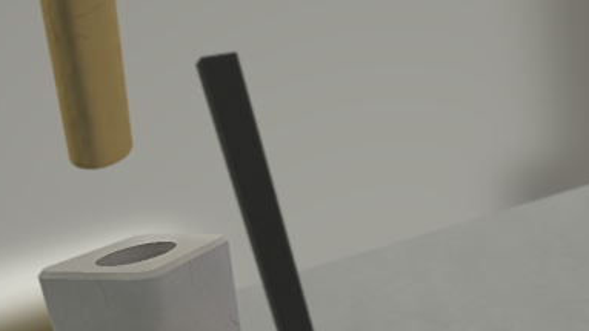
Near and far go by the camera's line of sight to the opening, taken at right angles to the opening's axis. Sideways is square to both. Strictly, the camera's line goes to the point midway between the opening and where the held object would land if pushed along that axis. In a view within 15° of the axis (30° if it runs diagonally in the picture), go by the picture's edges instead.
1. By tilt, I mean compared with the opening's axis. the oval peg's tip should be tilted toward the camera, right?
yes
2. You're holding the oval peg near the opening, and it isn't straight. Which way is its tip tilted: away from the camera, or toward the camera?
away
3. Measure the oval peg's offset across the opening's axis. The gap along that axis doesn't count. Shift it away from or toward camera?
Away
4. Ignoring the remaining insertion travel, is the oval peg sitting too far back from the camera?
No.
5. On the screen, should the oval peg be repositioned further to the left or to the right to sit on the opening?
It should be repositioned further to the right.
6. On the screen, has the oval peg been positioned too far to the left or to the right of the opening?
It has been positioned too far to the left.
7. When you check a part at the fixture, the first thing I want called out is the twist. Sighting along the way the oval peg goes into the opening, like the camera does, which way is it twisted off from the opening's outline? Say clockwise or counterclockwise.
counterclockwise
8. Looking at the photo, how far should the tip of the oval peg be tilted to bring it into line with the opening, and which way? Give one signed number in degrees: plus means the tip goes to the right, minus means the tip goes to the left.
4°
